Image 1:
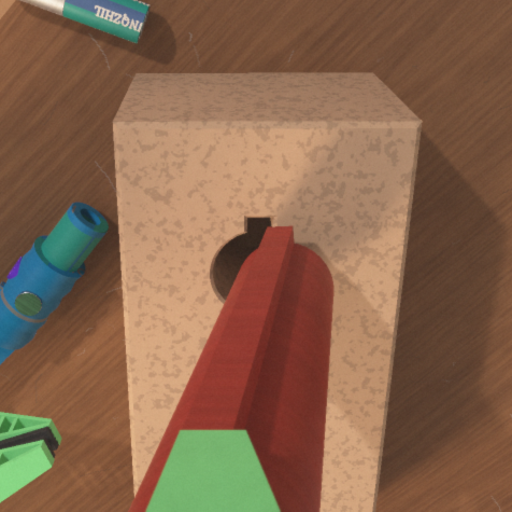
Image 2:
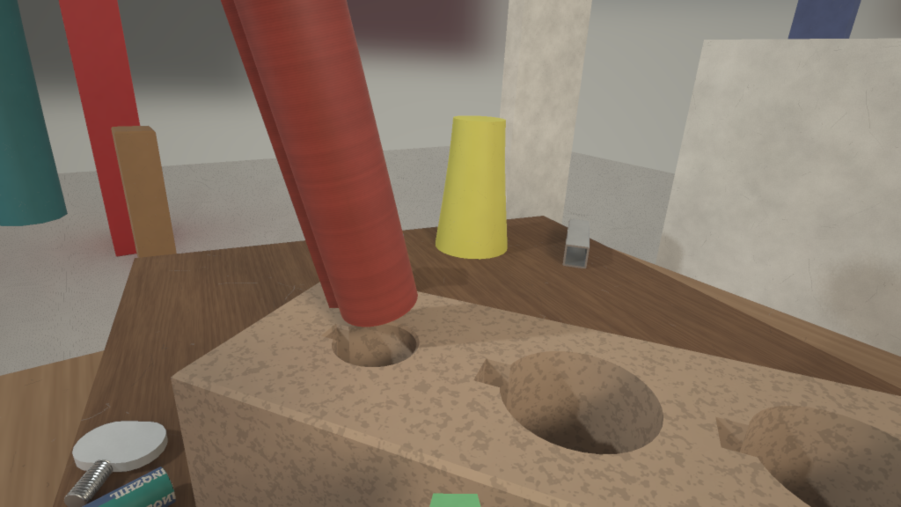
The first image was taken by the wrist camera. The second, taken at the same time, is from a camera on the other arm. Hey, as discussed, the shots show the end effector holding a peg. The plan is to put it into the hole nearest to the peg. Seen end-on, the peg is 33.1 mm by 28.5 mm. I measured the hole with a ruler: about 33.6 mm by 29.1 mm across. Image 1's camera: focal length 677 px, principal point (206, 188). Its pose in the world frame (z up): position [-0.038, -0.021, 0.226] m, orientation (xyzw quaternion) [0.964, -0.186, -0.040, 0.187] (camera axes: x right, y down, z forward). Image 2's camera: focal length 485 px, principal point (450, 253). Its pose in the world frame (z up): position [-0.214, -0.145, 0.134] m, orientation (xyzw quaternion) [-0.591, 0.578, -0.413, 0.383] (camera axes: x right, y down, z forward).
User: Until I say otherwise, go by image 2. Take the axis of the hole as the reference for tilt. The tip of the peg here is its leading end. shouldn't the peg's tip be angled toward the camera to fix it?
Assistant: yes

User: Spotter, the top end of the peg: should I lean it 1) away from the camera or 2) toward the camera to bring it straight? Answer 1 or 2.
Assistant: 1

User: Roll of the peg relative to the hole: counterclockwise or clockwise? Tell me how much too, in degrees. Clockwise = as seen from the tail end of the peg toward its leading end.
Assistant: counterclockwise, 6.5°

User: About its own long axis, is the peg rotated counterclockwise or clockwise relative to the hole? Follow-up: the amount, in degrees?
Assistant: counterclockwise, 6.5°

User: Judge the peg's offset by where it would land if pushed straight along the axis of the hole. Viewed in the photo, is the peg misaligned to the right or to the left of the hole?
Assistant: Right

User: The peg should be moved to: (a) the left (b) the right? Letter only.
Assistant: a

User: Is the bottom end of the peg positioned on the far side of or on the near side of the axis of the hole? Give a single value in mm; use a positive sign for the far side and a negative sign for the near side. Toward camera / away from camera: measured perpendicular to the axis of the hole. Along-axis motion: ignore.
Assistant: 7.0

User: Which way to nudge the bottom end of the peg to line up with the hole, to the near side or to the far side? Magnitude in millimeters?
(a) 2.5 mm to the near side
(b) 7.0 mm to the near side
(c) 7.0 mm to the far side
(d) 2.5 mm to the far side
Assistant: b

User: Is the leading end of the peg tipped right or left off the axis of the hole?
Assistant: right

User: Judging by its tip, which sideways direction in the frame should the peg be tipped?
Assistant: Left

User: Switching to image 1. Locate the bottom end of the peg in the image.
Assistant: (284, 287)

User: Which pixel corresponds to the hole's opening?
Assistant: (259, 274)

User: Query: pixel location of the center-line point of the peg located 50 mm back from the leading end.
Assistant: (264, 368)

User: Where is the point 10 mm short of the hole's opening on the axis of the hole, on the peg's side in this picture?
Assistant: (261, 290)

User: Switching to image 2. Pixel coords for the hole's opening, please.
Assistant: (376, 342)

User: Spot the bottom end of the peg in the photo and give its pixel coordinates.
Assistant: (379, 302)

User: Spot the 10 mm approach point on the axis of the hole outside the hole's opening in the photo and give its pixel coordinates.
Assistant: (375, 317)

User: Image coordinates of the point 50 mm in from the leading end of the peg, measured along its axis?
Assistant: (341, 172)

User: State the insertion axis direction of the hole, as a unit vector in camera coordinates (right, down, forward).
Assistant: [-0.05, 0.93, 0.37]

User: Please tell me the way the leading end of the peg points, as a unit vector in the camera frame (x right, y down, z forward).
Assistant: [0.17, 0.86, 0.47]

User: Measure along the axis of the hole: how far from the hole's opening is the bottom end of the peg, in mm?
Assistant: 12.3 mm

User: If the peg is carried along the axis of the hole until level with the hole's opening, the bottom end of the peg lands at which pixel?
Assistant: (379, 331)

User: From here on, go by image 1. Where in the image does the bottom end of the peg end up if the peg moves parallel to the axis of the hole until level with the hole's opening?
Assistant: (281, 267)

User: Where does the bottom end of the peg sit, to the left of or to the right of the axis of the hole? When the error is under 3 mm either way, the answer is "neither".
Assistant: right
